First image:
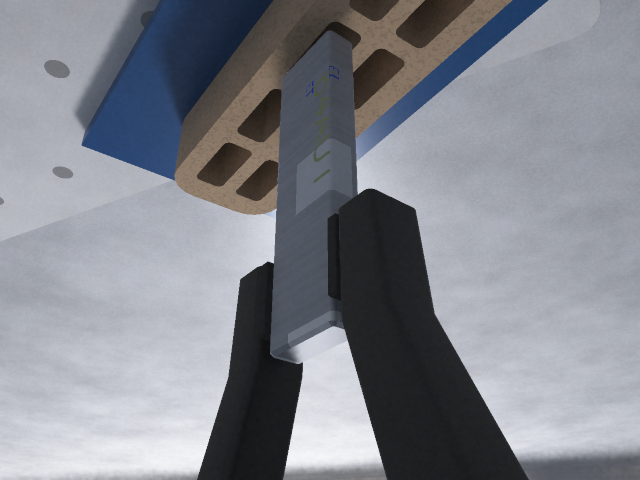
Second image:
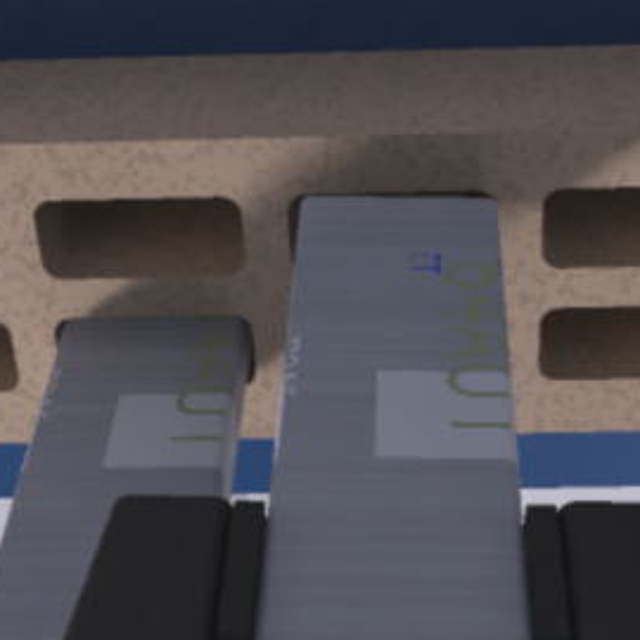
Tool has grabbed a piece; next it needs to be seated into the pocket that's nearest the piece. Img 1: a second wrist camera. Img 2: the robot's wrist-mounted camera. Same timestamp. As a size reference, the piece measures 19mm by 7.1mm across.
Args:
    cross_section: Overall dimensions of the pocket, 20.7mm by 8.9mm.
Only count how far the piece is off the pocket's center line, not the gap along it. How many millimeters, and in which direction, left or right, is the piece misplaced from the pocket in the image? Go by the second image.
1 mm, right
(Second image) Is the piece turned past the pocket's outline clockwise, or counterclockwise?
clockwise
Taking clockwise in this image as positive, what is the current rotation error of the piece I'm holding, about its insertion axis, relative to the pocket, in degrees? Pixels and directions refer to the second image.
+2°
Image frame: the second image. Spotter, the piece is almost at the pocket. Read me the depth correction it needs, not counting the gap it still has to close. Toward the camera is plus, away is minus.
-3 mm
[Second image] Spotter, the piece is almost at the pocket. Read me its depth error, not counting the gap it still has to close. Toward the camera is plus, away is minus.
+3 mm
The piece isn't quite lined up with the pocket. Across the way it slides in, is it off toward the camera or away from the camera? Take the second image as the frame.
toward
